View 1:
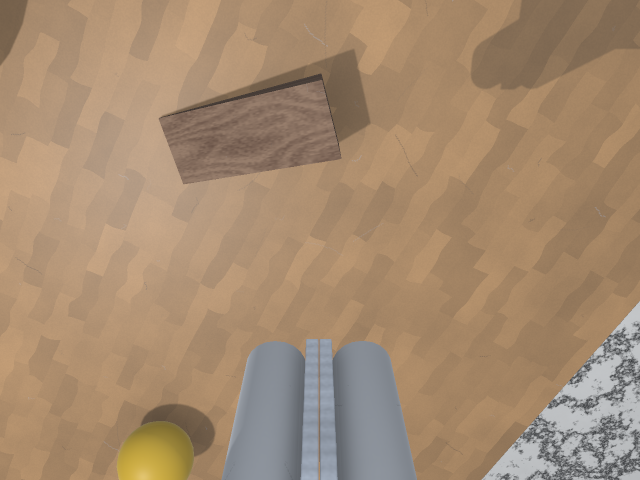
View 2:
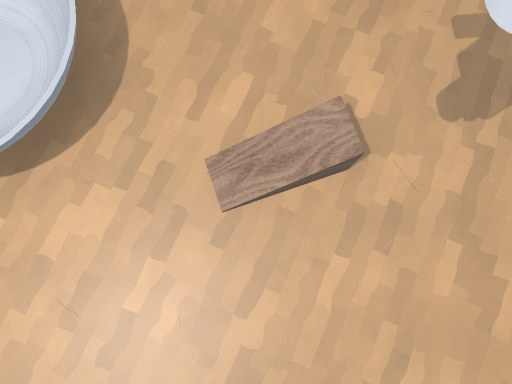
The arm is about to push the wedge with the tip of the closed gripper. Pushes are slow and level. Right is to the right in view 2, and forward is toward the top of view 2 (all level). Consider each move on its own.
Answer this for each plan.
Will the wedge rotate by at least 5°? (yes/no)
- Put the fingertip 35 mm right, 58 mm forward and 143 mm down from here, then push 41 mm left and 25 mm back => no
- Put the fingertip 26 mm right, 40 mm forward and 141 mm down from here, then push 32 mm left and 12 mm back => no
